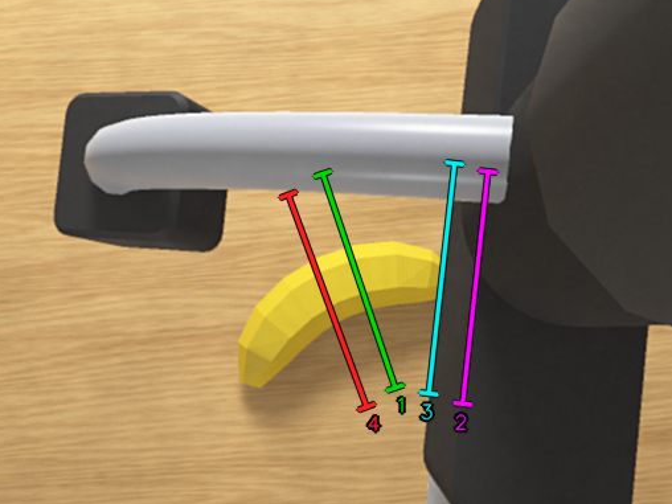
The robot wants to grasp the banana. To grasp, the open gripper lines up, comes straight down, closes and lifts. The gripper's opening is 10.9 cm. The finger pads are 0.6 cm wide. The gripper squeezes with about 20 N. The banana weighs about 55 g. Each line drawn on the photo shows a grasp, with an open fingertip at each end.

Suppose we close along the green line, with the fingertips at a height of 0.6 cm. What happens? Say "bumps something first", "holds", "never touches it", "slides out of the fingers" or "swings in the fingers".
holds
